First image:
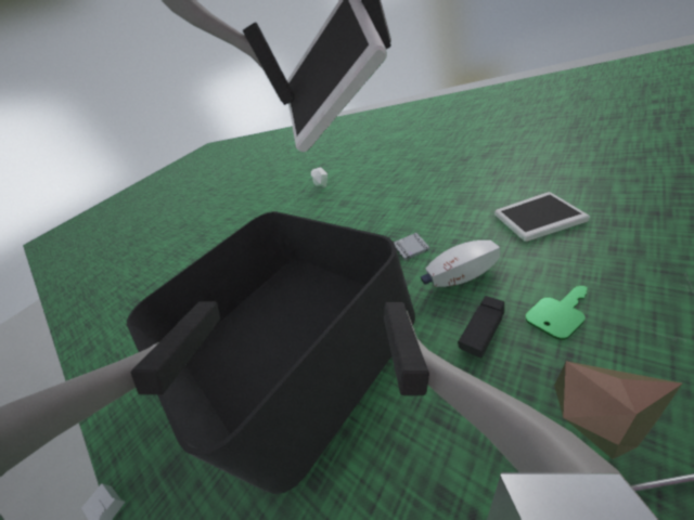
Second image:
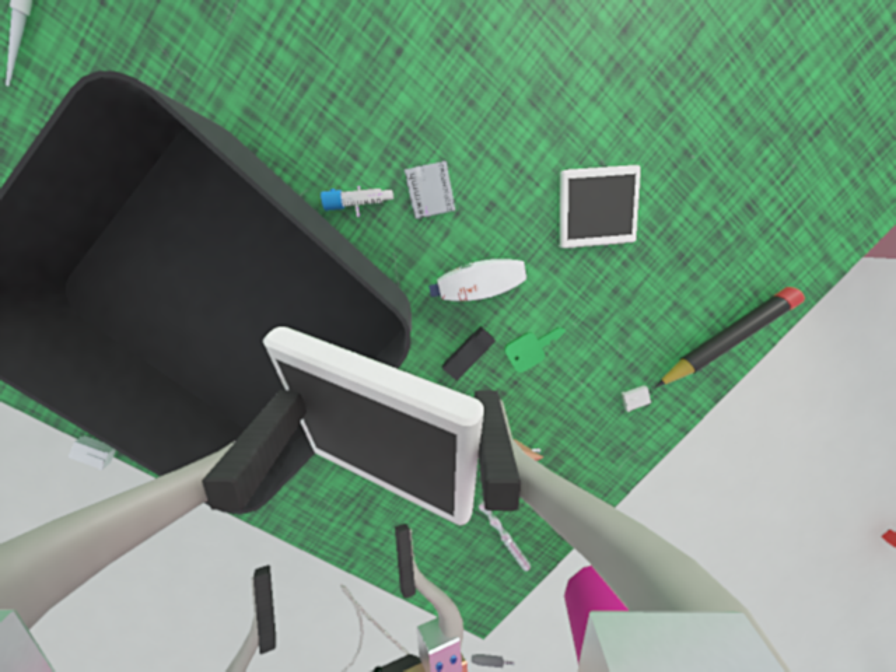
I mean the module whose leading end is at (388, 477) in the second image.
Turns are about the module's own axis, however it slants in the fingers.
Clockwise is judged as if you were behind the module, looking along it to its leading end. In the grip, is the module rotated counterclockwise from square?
no
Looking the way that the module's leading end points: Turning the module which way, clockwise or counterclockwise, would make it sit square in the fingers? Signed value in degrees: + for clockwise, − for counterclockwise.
-26
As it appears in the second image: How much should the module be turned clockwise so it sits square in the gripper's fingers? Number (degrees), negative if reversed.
-26
